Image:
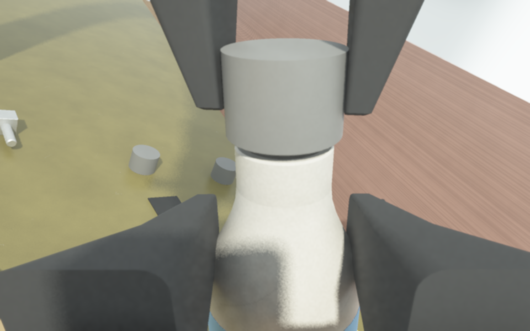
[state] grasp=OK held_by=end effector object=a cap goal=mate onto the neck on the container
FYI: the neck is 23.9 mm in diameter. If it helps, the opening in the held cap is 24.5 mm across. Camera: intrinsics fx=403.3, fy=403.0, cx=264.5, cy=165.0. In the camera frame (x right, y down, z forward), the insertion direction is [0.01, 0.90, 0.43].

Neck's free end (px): [284, 142]
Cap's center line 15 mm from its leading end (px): [284, 69]
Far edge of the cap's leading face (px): [284, 113]
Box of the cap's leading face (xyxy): [226, 113, 342, 156]
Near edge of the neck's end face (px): [283, 162]
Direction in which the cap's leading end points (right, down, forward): [0.02, 0.90, 0.43]
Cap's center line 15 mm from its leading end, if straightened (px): [284, 69]
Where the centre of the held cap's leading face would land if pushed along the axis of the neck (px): [283, 142]
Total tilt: 0°
